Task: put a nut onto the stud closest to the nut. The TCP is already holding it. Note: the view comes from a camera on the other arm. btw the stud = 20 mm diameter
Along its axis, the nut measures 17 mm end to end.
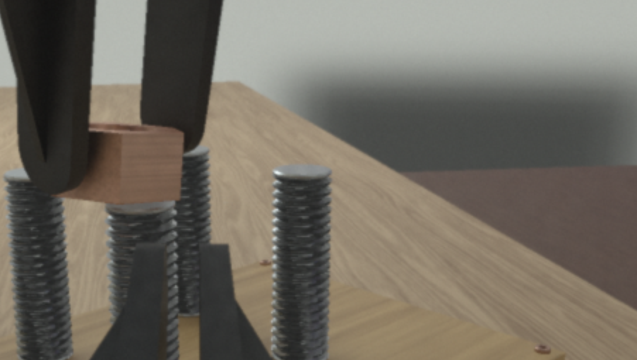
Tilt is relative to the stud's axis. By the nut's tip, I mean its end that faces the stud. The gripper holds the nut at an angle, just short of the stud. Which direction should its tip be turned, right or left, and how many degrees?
Right, 5 degrees
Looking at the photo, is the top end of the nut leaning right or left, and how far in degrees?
Right, 5°
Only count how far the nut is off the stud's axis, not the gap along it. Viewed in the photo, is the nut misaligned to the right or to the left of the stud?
Left
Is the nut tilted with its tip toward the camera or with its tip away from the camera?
It's tilted 3° with its tip toward the camera.
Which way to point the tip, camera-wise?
Away from the camera.
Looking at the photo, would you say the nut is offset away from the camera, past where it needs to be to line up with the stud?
No
